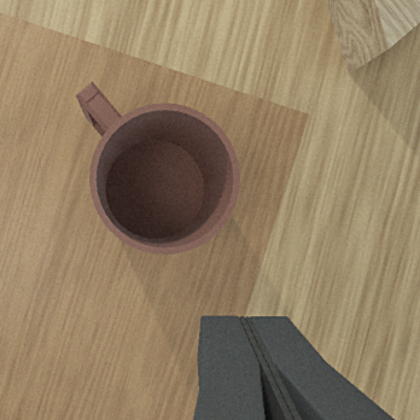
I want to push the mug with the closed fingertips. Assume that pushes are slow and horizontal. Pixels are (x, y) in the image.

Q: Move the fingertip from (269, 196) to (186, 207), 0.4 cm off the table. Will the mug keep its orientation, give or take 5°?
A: No.

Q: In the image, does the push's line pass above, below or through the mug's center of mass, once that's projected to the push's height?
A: Below it

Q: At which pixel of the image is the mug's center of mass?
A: (152, 178)

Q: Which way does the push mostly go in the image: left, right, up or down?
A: left
